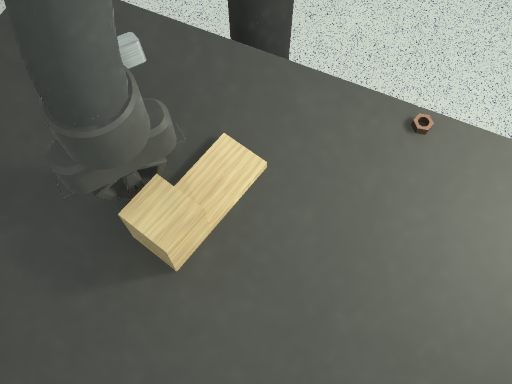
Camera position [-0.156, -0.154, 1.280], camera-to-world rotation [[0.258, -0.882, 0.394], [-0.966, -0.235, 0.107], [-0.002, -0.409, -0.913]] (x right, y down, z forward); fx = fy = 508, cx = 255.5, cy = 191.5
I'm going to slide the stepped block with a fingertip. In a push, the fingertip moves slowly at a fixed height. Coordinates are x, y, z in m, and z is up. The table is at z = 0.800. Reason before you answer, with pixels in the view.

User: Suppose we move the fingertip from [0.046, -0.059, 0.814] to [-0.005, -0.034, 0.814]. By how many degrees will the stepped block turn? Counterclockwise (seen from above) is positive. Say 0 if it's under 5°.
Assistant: Center of mass: [180, 212]
Path: [216, 182] to [177, 221]
Looking along the push, its line passes 0.001 m left of the center of mass.
That leaves almost no lever to turn it.
Answer: 0
